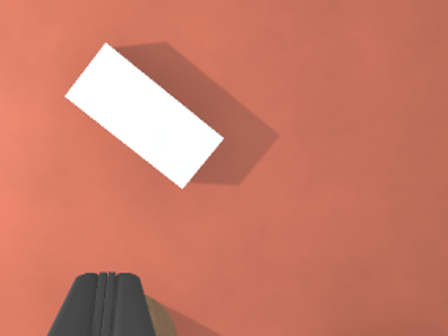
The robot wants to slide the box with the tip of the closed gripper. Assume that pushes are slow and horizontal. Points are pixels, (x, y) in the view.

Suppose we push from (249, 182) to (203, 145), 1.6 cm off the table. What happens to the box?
It slides along with almost no turn.
